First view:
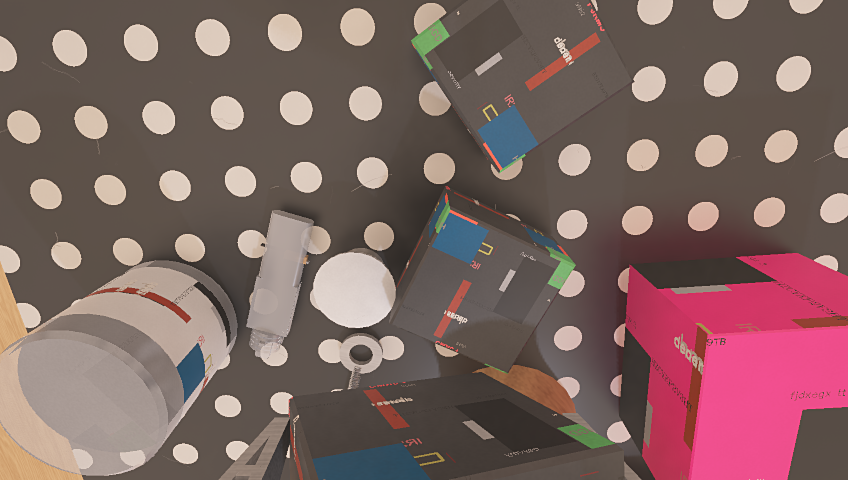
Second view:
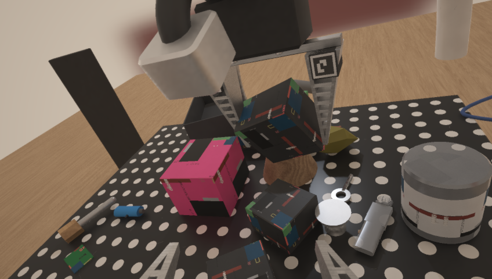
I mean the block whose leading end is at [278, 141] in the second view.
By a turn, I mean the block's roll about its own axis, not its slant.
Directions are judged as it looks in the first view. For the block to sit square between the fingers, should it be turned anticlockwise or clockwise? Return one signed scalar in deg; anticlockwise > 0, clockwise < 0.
-21
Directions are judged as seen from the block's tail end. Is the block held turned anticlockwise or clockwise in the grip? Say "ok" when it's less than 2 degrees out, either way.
clockwise
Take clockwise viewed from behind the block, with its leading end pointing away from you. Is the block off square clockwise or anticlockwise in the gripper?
clockwise
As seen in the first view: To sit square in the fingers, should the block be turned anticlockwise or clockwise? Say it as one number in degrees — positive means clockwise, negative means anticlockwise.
21
